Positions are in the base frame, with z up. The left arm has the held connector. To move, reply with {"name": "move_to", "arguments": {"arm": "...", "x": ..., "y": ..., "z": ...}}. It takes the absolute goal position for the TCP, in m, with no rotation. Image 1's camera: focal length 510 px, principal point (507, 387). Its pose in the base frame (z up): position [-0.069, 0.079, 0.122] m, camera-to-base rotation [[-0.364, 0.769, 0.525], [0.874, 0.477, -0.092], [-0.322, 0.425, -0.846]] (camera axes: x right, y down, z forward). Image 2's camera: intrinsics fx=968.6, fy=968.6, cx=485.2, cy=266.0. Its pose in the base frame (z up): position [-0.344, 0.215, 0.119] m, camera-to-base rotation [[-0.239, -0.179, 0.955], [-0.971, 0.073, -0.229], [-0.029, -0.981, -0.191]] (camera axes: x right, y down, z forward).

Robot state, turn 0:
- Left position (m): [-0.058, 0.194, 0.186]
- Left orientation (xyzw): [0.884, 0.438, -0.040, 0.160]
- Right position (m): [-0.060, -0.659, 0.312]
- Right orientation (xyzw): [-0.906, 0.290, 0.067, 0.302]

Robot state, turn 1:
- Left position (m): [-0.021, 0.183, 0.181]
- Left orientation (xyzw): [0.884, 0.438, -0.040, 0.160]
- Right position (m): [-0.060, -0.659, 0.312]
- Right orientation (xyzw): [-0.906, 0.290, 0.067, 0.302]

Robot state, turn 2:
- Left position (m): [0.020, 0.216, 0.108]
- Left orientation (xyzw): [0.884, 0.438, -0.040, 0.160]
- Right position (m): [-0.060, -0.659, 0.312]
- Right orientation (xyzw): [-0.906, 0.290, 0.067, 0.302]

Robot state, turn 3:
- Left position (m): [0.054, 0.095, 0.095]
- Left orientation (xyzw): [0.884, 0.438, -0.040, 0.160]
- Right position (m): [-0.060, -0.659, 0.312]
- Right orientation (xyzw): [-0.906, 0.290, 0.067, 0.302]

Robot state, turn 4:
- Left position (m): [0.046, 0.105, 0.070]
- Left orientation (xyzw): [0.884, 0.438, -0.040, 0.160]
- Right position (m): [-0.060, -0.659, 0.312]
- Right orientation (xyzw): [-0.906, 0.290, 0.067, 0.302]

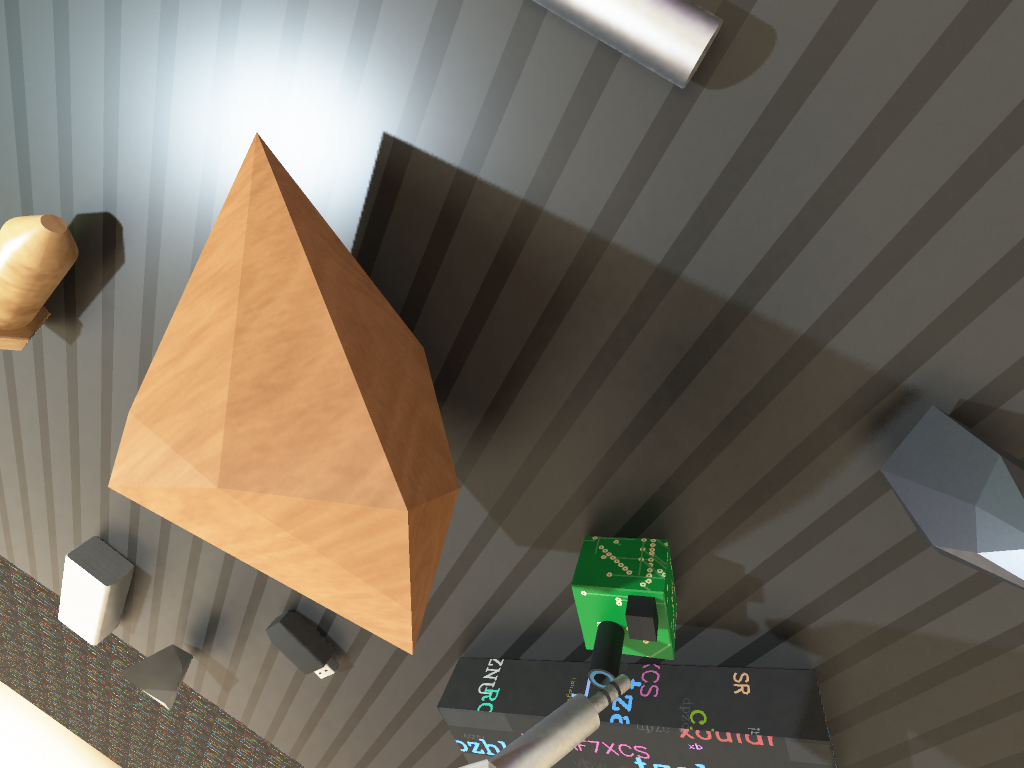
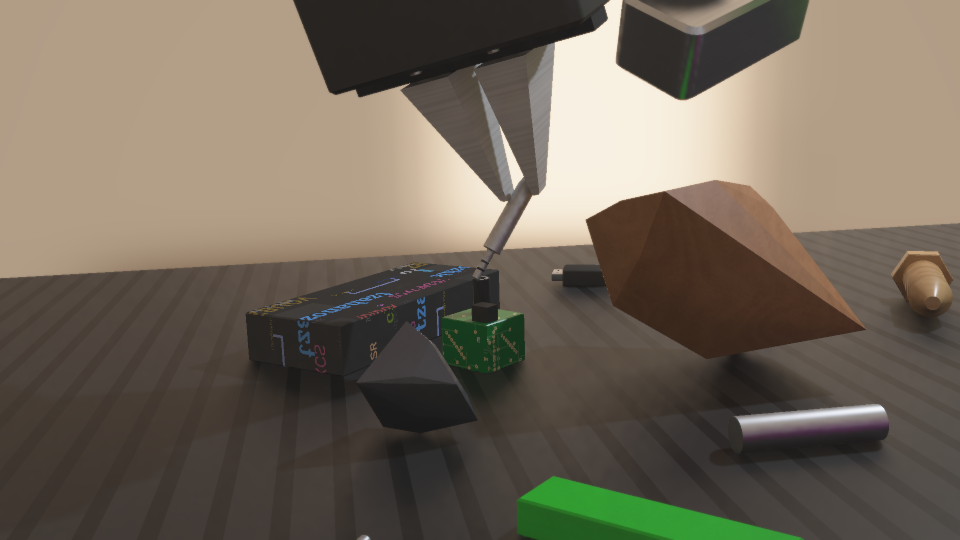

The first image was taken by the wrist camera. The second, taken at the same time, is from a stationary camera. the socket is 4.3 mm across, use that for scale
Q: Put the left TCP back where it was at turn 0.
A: {"name": "move_to", "arguments": {"arm": "left", "x": -0.058, "y": 0.194, "z": 0.186}}
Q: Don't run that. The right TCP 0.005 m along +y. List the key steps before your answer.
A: Now at [-0.060, -0.659, 0.312]
Move by [0.000, 0.005, 0.000]
x: -0.060 + 0.000 = -0.060
y: -0.659 + 0.005 = -0.654
z: 0.312 + 0.000 = 0.312
Answer: {"name": "move_to", "arguments": {"arm": "right", "x": -0.060, "y": -0.654, "z": 0.312}}
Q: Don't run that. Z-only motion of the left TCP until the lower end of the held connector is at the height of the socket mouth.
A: {"name": "move_to", "arguments": {"arm": "left", "x": 0.046, "y": 0.105, "z": 0.069}}
